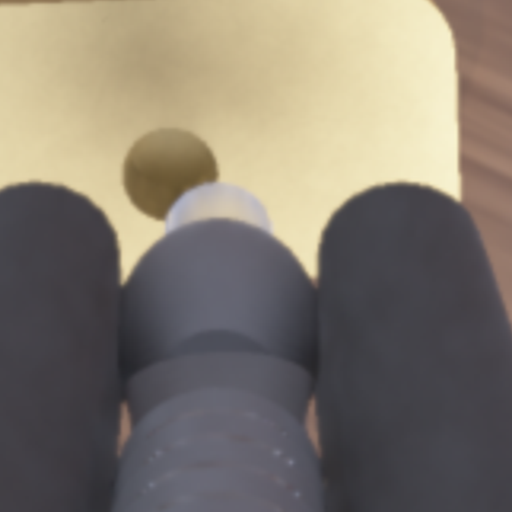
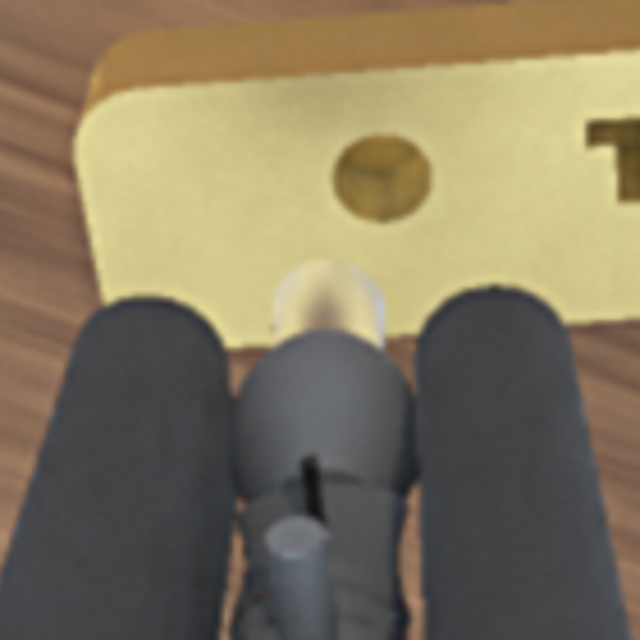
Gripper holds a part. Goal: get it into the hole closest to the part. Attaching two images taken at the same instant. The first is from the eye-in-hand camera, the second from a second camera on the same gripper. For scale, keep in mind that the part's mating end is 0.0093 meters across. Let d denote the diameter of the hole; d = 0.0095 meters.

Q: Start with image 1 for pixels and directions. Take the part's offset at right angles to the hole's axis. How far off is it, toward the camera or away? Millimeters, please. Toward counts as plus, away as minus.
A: +1.5 mm

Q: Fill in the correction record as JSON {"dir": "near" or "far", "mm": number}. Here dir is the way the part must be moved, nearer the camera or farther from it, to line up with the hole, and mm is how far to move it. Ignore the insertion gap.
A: {"dir": "far", "mm": 1.5}
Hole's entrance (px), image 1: [170, 175]
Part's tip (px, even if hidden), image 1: [218, 233]
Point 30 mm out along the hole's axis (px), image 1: [157, 300]
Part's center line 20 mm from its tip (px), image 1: [218, 335]
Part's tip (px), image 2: [329, 303]
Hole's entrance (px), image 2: [382, 179]
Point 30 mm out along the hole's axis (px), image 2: [385, 361]
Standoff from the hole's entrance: 19.2 mm
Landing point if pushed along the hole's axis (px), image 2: [332, 192]
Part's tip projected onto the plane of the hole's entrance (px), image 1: [218, 162]
